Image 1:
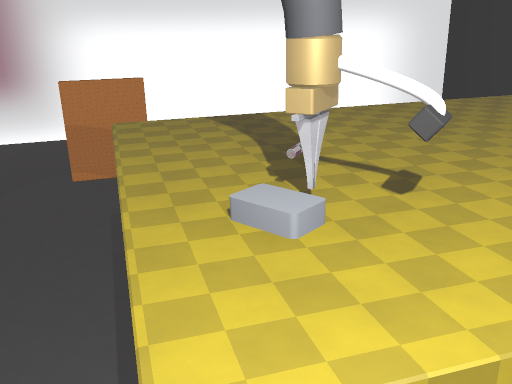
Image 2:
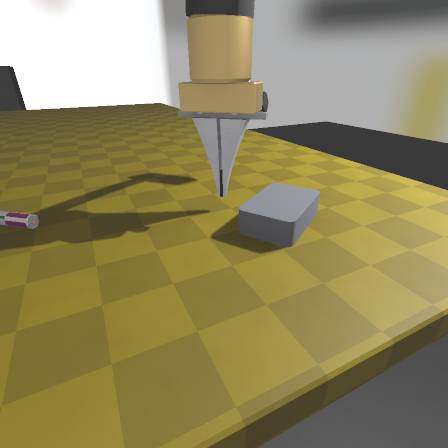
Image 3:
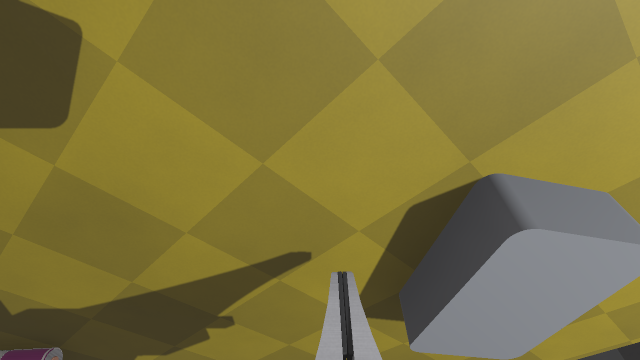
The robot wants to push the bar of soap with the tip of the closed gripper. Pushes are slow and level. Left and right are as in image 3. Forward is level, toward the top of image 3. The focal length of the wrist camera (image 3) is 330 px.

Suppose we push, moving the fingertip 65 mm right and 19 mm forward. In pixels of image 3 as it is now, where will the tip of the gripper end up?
(535, 241)

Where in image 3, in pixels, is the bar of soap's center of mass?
(502, 280)

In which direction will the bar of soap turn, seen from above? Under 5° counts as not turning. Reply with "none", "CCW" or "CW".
CW

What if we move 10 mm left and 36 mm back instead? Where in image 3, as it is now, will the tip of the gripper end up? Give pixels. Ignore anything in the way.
(315, 321)

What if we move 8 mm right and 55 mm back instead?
(353, 340)
